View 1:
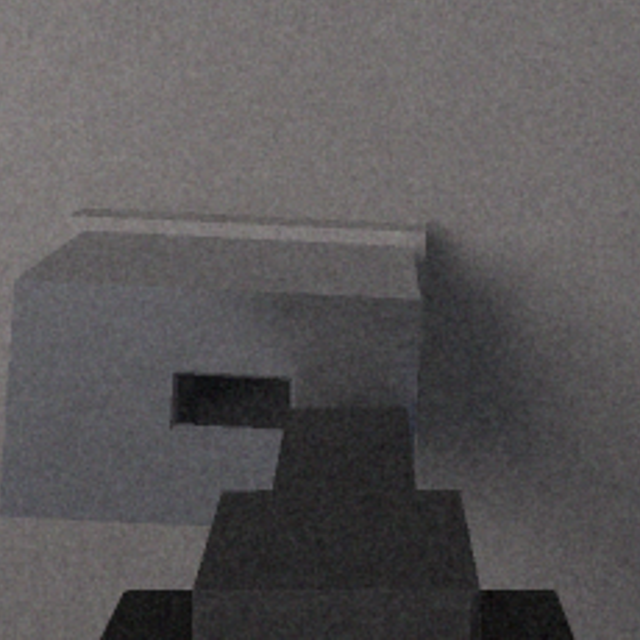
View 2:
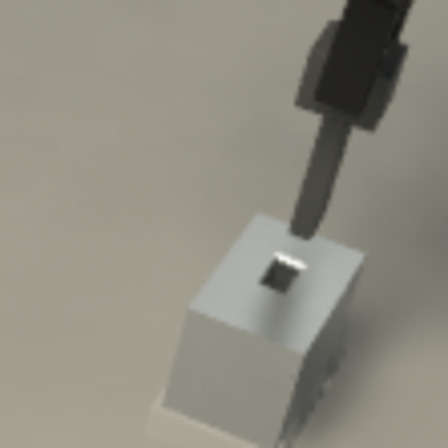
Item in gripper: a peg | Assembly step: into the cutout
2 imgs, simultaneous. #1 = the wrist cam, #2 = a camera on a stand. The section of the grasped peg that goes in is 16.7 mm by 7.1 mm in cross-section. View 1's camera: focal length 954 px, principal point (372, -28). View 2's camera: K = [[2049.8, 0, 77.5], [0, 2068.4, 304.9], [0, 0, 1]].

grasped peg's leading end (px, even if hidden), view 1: (347, 430)
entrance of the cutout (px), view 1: (233, 403)
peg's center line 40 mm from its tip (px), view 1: (341, 601)
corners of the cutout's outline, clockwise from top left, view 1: (177, 375), (291, 381), (288, 431), (174, 426)
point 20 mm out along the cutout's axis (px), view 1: (210, 465)
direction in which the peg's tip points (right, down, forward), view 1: [-0.01, 0.05, 1.00]
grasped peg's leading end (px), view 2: (305, 226)
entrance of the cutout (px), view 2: (281, 274)
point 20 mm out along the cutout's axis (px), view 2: (298, 215)
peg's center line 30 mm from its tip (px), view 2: (332, 137)
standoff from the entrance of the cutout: 7.3 mm
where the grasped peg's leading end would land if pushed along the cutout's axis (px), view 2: (299, 247)
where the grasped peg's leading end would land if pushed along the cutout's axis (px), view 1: (348, 409)
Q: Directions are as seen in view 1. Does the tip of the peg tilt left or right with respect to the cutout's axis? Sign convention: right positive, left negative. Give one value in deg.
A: -1
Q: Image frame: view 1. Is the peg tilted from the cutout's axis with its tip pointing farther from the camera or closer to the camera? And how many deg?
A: 0°
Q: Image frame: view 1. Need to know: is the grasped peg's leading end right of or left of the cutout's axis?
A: right
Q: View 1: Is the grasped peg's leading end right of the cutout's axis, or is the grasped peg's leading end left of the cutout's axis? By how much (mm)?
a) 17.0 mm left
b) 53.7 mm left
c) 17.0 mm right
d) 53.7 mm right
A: c
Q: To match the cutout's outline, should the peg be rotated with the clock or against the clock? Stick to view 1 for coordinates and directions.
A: with
